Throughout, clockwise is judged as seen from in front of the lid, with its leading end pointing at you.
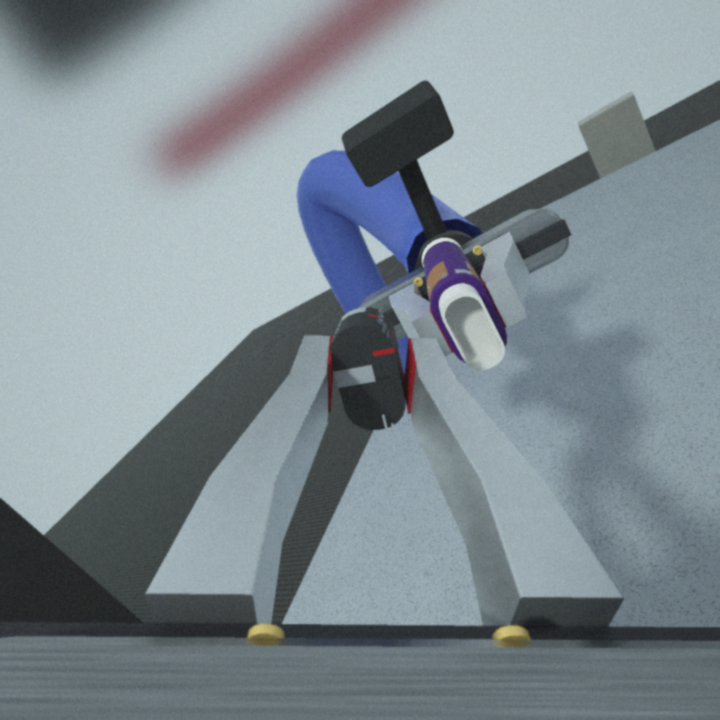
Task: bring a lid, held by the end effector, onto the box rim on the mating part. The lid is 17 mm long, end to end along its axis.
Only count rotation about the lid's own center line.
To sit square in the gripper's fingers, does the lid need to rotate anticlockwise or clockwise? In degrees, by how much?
15° anticlockwise
